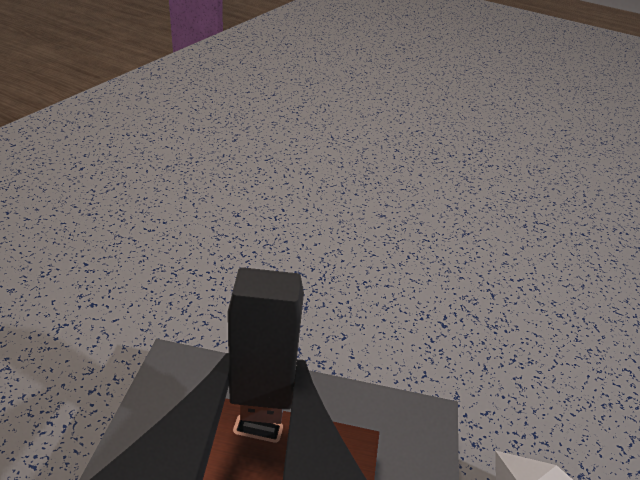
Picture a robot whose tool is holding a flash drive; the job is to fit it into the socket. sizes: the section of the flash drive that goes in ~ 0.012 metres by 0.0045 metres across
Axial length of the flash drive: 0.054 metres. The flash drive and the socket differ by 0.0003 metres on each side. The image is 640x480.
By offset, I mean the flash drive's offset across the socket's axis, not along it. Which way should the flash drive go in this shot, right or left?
It should go left.
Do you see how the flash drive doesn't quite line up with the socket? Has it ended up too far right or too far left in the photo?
It's ended up too far right.
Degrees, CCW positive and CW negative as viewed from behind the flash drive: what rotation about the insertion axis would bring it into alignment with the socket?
-7°
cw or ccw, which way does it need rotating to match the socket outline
cw
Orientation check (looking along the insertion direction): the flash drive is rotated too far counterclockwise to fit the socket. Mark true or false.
True
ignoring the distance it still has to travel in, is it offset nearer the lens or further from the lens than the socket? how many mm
nearer the lens, 2 mm
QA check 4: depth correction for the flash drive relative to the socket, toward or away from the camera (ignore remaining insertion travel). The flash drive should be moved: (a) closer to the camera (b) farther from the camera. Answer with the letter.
b
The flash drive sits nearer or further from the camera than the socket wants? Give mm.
Nearer, 2 mm.
